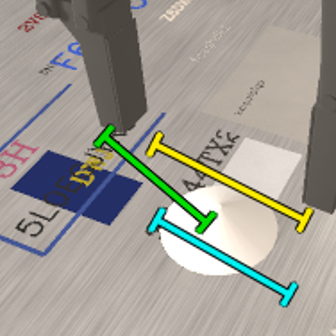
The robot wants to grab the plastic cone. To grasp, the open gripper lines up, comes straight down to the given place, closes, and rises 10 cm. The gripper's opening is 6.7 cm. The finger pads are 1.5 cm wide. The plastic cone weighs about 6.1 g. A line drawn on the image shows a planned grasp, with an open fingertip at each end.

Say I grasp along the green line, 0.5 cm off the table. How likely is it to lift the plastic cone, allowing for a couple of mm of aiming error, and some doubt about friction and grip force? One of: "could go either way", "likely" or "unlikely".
unlikely
